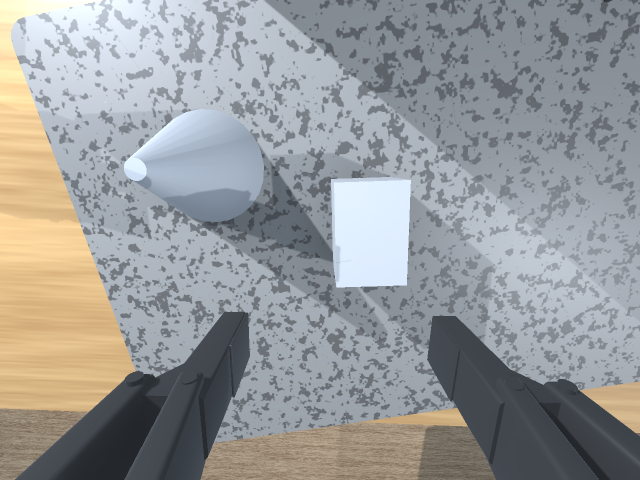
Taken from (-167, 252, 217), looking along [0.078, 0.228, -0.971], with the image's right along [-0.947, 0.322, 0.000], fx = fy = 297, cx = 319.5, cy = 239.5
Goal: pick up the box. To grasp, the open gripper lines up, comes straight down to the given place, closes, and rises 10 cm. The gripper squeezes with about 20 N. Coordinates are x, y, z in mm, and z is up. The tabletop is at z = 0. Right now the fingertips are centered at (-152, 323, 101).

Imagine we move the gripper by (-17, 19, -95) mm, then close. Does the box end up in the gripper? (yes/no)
no
